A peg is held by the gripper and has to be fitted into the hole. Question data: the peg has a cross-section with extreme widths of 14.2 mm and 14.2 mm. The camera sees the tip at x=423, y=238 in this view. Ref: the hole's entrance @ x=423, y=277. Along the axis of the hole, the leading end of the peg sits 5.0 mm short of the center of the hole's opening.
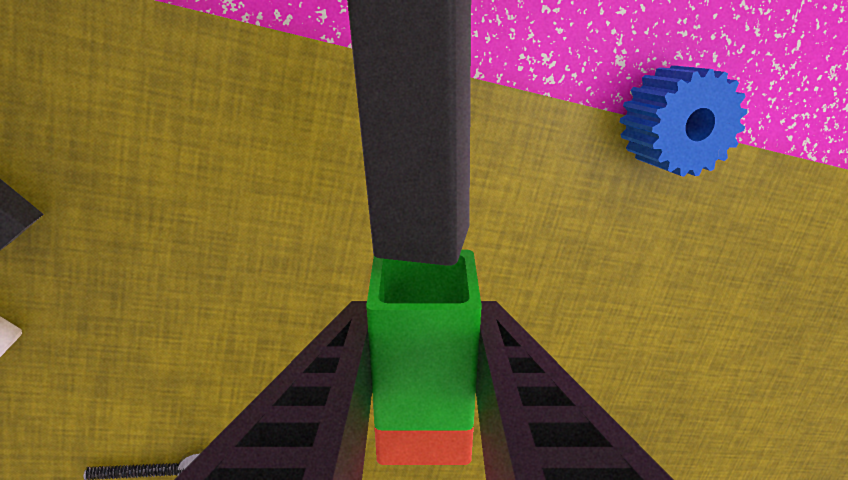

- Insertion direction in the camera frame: [0.00, 0.86, 0.51]
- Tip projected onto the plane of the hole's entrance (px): x=423, y=263
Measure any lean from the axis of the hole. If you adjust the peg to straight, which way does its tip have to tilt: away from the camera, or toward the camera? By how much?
Toward the camera, 2 degrees
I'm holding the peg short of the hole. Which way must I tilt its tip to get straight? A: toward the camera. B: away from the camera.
A
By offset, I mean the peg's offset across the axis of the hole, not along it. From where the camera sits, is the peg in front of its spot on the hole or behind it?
behind
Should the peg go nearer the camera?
Yes
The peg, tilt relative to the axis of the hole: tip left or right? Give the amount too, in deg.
Right, 2 deg
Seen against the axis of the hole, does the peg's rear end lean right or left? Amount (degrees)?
Left, 2 deg
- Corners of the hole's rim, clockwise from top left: x=383, y=254, x=464, y=254, x=470, y=303, x=377, y=303
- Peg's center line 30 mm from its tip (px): x=415, y=61
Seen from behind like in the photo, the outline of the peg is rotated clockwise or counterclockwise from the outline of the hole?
clockwise
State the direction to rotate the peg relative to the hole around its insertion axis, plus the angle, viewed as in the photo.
counterclockwise, 14°
